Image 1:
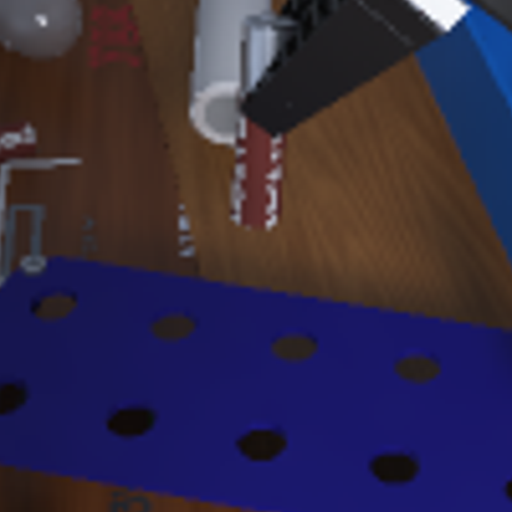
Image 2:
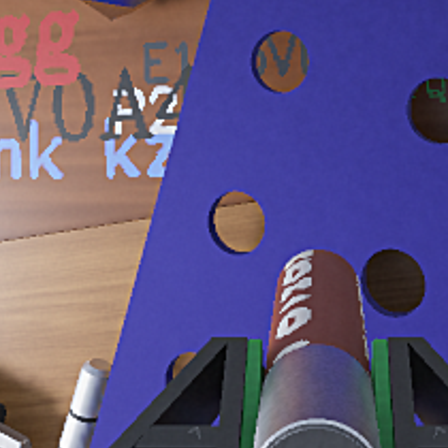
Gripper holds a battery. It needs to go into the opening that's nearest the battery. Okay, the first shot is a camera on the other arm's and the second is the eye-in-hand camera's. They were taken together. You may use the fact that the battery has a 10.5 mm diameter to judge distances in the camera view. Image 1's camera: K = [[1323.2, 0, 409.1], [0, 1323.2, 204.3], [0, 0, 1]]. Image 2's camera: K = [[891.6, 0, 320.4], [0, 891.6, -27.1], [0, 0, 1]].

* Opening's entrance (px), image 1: (294, 344)
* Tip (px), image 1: (255, 219)
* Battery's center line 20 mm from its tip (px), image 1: (261, 131)
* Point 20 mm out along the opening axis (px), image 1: (293, 283)
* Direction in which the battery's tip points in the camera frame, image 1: [-0.11, 0.92, 0.37]
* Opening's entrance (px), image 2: (392, 283)
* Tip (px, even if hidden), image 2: (318, 290)
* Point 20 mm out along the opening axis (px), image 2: (359, 315)
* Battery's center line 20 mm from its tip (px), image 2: (317, 357)
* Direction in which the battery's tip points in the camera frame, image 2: [0.00, 0.01, 1.00]
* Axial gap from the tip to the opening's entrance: 39 mm
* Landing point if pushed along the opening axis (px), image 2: (394, 232)
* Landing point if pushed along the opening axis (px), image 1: (259, 344)
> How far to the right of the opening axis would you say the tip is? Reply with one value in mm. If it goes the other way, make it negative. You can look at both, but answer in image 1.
-8
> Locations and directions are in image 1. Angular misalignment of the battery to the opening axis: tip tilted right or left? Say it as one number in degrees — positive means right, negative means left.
-5
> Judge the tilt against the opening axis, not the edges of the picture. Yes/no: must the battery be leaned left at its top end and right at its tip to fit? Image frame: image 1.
yes
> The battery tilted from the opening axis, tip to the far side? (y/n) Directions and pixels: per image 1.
No
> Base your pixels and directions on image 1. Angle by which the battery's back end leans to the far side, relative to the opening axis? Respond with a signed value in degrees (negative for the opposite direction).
19
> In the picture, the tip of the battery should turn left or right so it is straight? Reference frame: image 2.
right
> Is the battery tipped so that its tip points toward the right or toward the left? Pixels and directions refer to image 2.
Its tip points toward the left.
